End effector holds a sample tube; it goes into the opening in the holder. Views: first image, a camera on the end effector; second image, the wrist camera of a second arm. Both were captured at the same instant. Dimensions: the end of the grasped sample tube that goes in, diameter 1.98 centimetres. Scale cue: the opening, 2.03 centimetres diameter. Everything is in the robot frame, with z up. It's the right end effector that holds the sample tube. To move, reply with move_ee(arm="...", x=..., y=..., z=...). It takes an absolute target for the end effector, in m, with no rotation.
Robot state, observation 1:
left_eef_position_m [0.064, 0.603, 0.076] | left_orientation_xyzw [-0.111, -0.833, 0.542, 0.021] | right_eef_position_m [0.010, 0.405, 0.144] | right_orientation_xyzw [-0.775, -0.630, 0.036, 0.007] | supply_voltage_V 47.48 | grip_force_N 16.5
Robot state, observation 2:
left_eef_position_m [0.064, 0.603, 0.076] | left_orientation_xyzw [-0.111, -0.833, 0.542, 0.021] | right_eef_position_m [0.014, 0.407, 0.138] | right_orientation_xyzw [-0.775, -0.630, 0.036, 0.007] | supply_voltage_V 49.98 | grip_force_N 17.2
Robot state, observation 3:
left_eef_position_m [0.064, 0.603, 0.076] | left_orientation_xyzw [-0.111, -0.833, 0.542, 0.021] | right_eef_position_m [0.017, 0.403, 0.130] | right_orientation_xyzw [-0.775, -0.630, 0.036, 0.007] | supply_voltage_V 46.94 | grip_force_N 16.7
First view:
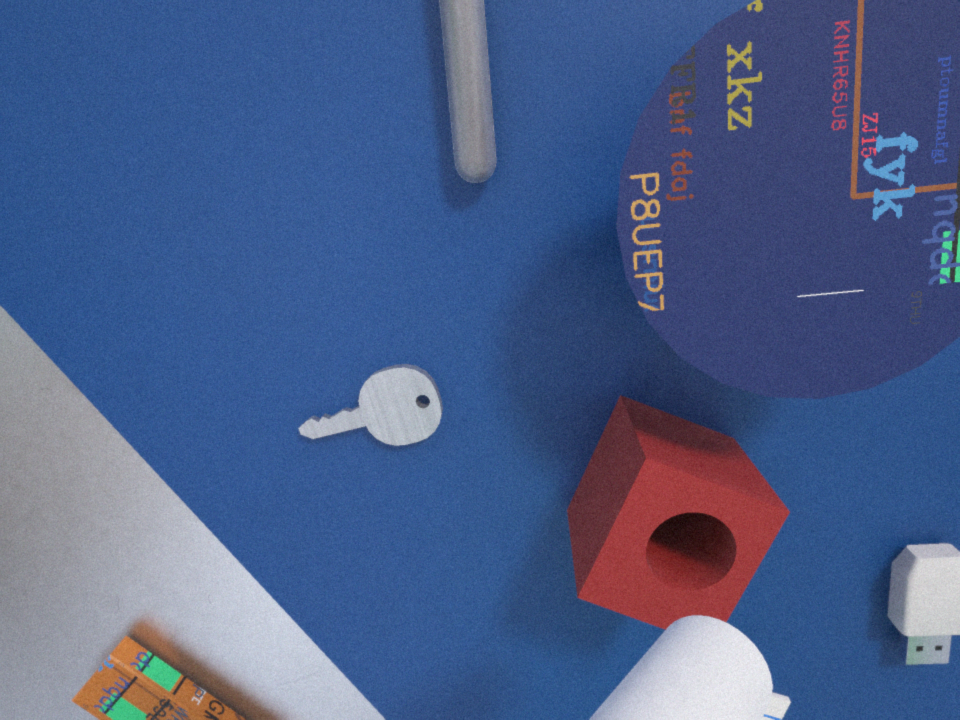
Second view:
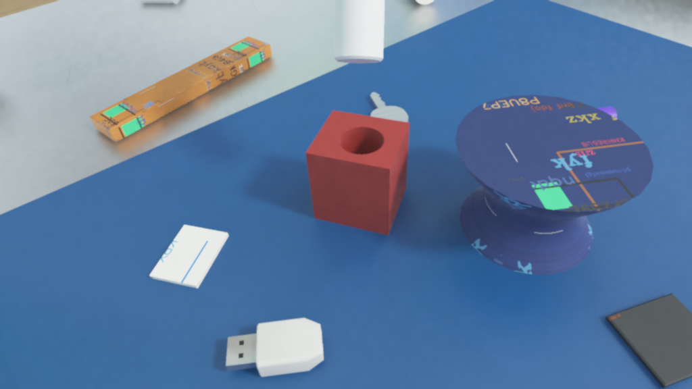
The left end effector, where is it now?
[0.064, 0.603, 0.076]
